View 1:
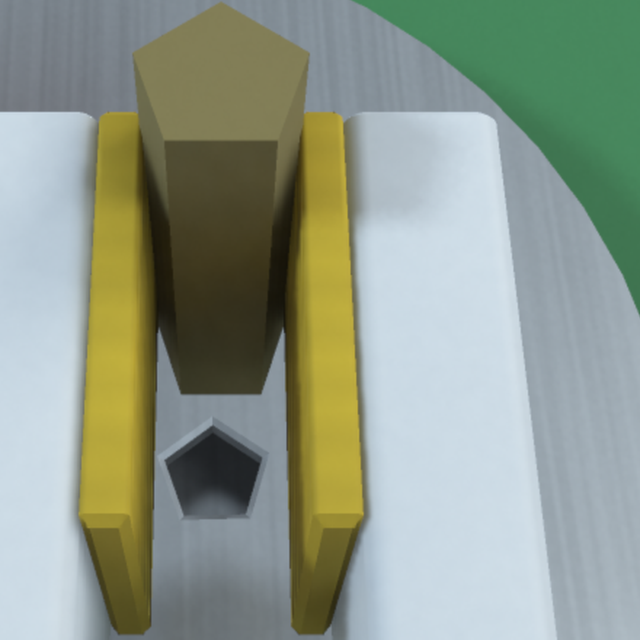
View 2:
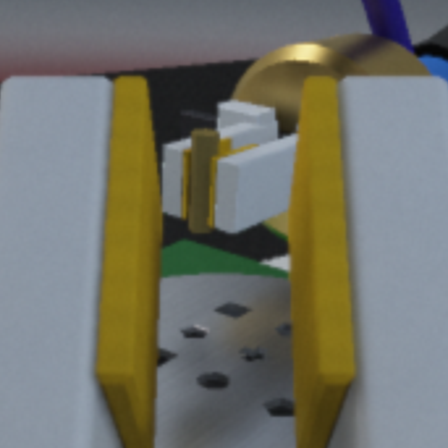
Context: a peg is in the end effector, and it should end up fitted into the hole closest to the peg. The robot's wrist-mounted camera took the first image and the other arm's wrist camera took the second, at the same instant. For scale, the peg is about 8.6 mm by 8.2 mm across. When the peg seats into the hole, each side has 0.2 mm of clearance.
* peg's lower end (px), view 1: (221, 344)
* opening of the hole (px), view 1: (213, 472)
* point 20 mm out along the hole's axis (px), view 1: (212, 387)
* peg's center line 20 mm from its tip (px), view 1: (221, 196)
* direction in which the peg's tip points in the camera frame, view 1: [0.00, 0.49, 0.87]
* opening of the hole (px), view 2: (194, 331)
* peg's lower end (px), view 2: (201, 229)
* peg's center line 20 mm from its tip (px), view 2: (204, 168)
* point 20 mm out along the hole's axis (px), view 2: (196, 274)
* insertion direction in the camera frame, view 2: [-0.04, 0.96, 0.28]
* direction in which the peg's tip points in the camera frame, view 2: [-0.04, 0.96, 0.28]
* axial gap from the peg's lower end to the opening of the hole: 34 mm
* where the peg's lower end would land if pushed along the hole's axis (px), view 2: (197, 328)
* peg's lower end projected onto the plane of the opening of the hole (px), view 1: (221, 501)
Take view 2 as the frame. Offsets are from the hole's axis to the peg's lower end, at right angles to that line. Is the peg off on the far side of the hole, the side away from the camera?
Yes
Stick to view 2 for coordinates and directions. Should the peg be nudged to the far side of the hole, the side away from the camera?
No
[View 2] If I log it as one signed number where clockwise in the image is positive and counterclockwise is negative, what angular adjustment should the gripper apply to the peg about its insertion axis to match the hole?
-2°
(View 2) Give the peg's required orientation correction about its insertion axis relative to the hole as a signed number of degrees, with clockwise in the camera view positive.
-2°
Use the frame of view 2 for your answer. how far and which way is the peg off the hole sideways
1 mm right
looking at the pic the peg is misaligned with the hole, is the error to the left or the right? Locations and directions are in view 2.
to the right
